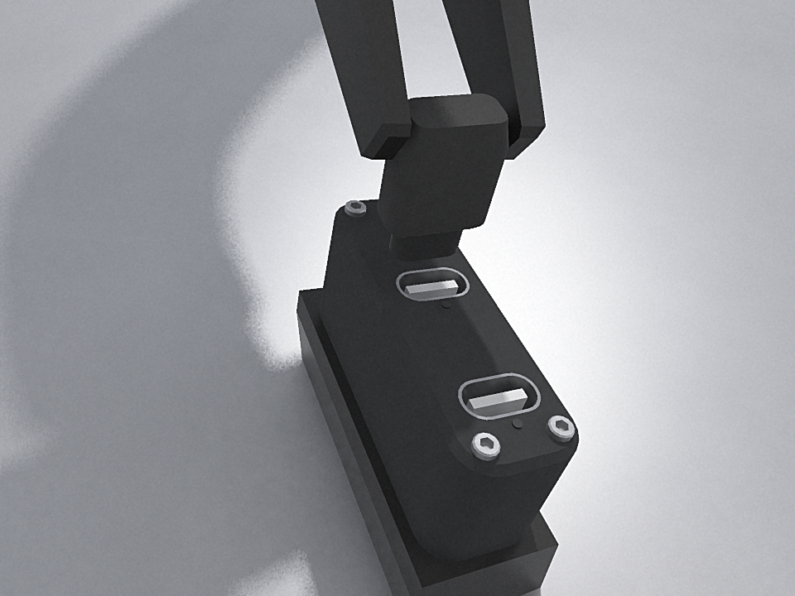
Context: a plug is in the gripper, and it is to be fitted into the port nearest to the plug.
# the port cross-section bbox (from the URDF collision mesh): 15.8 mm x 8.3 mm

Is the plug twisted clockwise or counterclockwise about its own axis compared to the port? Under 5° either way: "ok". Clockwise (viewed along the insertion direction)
ok

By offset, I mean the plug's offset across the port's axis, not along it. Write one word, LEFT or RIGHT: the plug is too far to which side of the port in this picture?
LEFT

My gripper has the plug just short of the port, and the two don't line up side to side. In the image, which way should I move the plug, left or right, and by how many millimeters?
Right, 4.2 mm

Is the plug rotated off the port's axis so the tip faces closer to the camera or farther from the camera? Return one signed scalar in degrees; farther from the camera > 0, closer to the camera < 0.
6

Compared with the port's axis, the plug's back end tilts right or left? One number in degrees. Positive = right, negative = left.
-1

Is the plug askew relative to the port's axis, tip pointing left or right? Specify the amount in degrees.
right, 1°
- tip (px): [423, 247]
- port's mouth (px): [433, 283]
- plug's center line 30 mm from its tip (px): [452, 128]
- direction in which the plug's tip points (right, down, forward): [-0.15, 0.67, 0.73]
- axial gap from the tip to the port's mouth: 9.5 mm
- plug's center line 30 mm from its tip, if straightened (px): [458, 121]
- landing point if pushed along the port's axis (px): [414, 280]
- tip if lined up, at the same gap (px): [443, 251]
